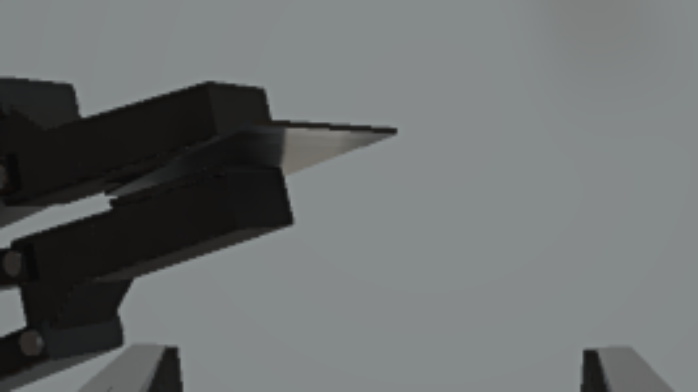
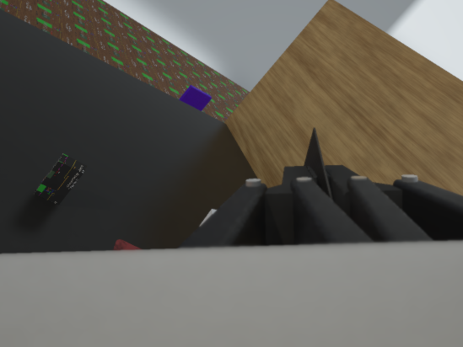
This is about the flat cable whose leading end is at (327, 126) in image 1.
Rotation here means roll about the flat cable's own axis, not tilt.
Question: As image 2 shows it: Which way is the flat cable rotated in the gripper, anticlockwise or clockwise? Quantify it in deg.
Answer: 8.3° anticlockwise

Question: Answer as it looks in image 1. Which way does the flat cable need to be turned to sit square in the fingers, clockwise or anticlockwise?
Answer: anticlockwise

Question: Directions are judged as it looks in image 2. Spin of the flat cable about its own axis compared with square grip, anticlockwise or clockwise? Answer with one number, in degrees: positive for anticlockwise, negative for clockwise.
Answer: 8.3

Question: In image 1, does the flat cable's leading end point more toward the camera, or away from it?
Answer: toward
